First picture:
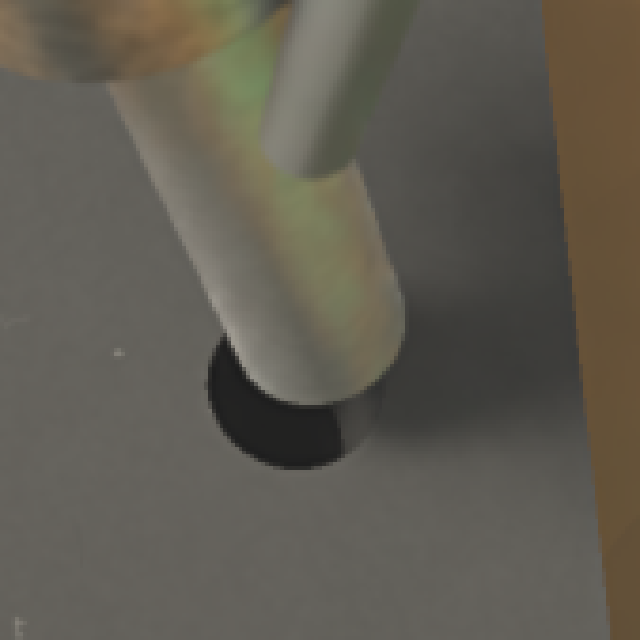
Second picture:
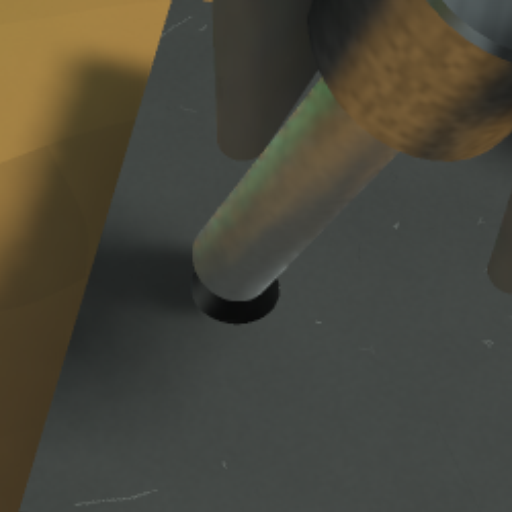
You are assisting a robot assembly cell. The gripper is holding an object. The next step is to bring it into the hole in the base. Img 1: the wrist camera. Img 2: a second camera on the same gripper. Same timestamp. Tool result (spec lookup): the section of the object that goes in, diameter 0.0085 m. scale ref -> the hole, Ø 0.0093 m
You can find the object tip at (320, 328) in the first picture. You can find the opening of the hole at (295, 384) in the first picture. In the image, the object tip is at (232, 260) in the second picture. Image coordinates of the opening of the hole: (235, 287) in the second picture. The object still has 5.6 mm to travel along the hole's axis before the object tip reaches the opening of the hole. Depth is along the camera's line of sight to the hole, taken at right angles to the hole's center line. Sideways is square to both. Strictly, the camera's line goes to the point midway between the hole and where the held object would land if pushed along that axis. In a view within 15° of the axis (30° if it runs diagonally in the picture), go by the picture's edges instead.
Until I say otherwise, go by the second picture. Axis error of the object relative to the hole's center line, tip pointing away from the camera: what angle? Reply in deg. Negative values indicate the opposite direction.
+12

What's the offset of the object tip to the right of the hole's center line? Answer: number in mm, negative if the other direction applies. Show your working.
Tip at (232, 260), hole at (235, 287)
Gap along the axis ≈ 5.6 mm
Pushed straight in, it lands at (229, 296)
Its miss has a component of 5.0 px to the left
Scale that way ≈ 9.71 px/mm
Offset = 5.0 / 9.71 = 0.5 mm
Answer: -0.5

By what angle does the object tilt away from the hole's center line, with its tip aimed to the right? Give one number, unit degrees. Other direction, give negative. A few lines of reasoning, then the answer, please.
Tip at (232, 260)
30 mm back along its center line: (366, 108)
If it were straight, that would be at (256, 18)
The difference has a component of 117.9 px to the right
At about 12.62 px/mm, that's 117.9 / 12.62 = 9.3 mm
Its back end leans asin(9.3 / 30) = 18° that way, so its tip points to the left
Answer: -18

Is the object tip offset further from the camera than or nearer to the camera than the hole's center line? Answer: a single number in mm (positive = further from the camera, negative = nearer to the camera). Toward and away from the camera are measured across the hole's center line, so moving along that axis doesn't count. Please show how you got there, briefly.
The second picture: tip at (232, 260), hole at (235, 287)
The first picture: tip at (320, 328), hole at (295, 384)
Let g be the gap along the axis, d the offset away from the second picture's camera, and s the offset to the right in the second picture
s ≈ -0.5 mm
In the second picture it looks 2.6 mm out along the axis: 0.62 g + 0.79 d = 2.6
In the first picture it looks 3.1 mm out along the axis: 0.34 g - 0.73 d - 0.6 s = 3.1
Solving: g = 5.7 mm, d = -1.2 mm
Answer: -1.2
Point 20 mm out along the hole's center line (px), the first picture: (371, 252)
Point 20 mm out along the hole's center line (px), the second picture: (249, 149)
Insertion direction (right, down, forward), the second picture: [-0.07, 0.45, 0.89]
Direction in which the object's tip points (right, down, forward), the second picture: [-0.36, 0.20, 0.91]
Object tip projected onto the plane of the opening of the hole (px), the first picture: (300, 362)
